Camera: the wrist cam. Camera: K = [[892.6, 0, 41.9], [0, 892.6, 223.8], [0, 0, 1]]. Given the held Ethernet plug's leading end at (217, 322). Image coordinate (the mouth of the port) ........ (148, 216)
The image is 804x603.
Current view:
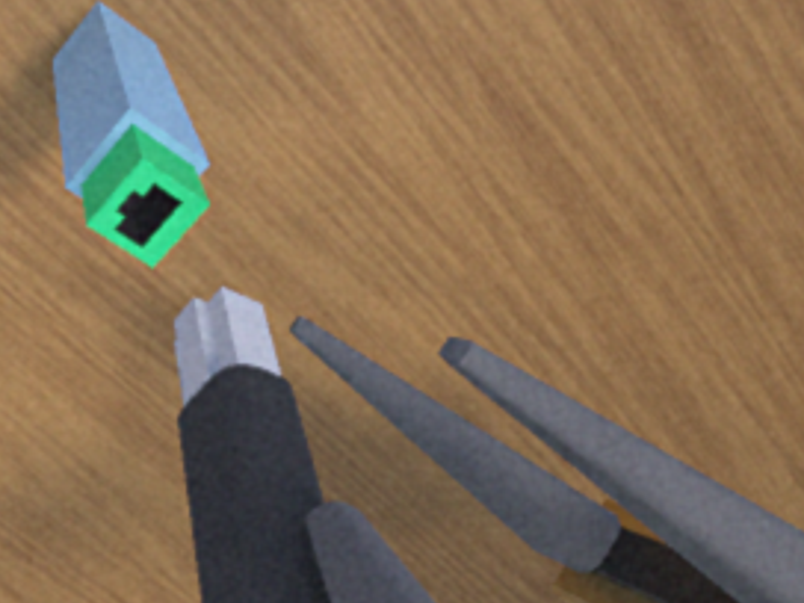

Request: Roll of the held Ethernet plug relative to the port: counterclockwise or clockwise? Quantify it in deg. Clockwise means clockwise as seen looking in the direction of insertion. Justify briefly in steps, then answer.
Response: Across its tip, its midline runs from (190, 310) to (243, 333)
Matched to the port, that would run from (193, 307) to (240, 336)
So it's rolled about 8° counterclockwise
Answer: Counterclockwise, 8°
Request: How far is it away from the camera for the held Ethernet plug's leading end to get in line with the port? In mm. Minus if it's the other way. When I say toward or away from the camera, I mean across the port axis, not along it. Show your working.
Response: Tip at (217, 322), port at (148, 216)
Gap along the axis ≈ 43.9 mm
Pushed straight in, it lands at (170, 185)
Its miss has a component of 22.8 px towards the camera
Scale that way ≈ 4.81 px/mm
Offset = 22.8 / 4.81 = 4.7 mm
Answer: +4.7
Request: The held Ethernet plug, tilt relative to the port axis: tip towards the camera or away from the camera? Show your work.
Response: Tip at (217, 322)
30 mm back along its center line: (254, 505)
If it were straight, that would be at (270, 478)
The difference has a component of 24.8 px away from the camera
At about 6.58 px/mm, that's 24.8 / 6.58 = 3.8 mm
Its back end leans asin(3.8 / 30) = 7° that way, so its tip points towards the camera
Answer: Towards
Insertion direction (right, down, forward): [-0.02, -0.47, 0.88]
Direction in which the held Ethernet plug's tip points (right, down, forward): [0.02, -0.59, 0.80]
